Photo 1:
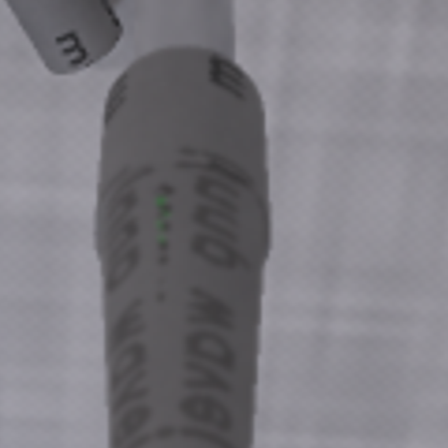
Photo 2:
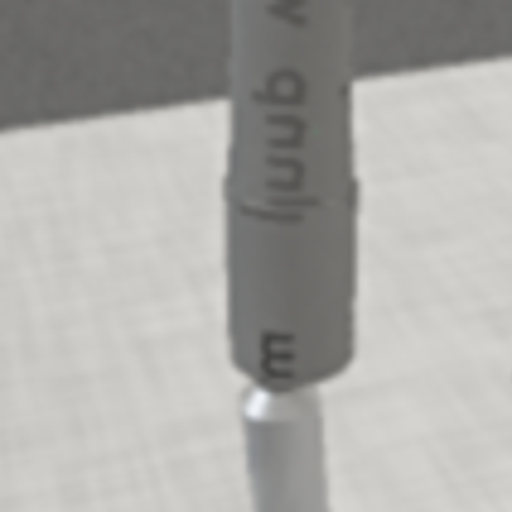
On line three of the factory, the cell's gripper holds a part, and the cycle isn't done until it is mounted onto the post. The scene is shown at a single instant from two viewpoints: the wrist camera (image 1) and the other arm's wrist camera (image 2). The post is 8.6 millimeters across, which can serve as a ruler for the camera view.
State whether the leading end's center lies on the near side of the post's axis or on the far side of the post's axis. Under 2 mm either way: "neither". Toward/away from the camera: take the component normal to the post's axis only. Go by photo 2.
neither

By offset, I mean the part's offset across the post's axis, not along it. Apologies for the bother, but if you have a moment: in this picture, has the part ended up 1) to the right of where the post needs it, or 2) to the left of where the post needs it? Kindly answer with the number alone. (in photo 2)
1

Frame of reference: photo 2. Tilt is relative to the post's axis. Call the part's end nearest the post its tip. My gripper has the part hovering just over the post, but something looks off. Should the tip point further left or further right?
Further right.

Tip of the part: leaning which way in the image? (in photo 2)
Left

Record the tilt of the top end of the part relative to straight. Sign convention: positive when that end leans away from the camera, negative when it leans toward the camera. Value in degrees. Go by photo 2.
2°

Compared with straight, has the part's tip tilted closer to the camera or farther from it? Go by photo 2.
Closer to the camera.
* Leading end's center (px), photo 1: [184, 120]
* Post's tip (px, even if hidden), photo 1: [184, 122]
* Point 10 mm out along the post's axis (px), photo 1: [184, 187]
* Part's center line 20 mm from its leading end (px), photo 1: [182, 240]
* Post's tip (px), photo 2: [278, 381]
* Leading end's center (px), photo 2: [291, 355]
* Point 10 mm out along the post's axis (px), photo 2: [269, 299]
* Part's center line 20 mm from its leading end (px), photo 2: [291, 175]
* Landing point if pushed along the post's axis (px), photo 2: [293, 376]
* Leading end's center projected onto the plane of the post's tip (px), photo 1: [184, 102]

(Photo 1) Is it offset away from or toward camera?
Toward
